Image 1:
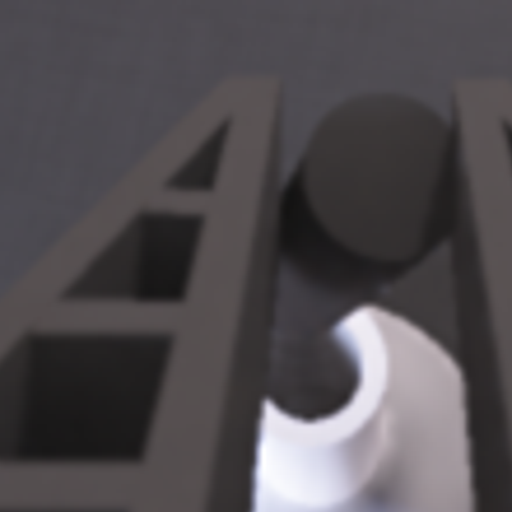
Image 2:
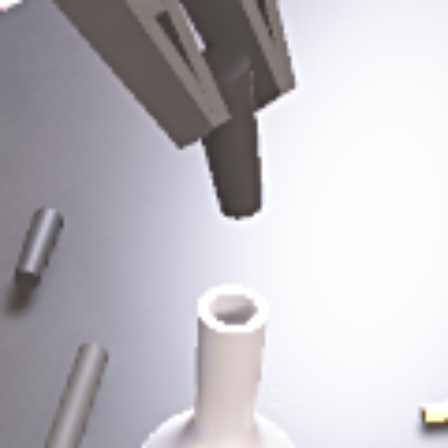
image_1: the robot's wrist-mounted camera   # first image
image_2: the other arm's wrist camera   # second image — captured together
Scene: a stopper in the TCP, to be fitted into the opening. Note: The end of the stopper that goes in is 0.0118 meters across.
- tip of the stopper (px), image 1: (301, 284)
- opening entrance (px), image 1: (310, 365)
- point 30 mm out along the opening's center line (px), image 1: (301, 287)
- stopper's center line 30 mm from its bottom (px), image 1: (368, 198)
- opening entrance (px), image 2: (233, 308)
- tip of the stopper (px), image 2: (241, 203)
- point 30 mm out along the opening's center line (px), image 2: (241, 208)
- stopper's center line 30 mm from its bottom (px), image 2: (222, 91)
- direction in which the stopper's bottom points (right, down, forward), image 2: [0.19, 0.59, 0.78]
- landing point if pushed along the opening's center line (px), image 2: (233, 308)
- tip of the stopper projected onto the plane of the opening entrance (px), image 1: (310, 366)

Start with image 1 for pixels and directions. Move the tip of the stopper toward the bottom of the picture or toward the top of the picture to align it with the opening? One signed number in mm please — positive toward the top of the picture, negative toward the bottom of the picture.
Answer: +0.1

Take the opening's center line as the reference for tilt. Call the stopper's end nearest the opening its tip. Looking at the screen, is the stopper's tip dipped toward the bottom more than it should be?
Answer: No

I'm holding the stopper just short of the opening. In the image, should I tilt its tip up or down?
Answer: Down

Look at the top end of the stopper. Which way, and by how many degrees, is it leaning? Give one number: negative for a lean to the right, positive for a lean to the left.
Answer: -12°

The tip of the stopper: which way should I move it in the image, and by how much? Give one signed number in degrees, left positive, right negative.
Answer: -12°
